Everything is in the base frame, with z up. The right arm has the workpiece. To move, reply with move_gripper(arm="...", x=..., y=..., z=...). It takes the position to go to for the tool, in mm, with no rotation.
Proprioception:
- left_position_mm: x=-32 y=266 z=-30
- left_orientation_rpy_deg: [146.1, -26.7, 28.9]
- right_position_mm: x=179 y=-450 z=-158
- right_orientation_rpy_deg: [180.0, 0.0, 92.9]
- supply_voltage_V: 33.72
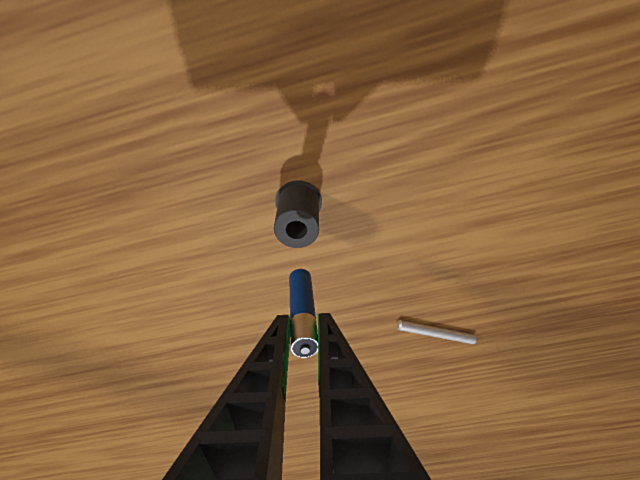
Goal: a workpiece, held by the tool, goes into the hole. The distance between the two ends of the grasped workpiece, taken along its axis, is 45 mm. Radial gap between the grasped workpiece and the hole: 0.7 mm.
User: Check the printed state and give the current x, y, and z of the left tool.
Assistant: x=-32 y=266 z=-30
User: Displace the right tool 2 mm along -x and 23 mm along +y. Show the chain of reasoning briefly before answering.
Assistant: Now at x=179 y=-450 z=-158
Move by x=-2 y=23 z=0
x: 179 - 2 = 177
y: -450 + 23 = -427
z: -158 + 0 = -158
Final answer: move_gripper(arm="right", x=177, y=-427, z=-158)
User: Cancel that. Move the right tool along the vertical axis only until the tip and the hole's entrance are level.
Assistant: move_gripper(arm="right", x=179, y=-450, z=-190)
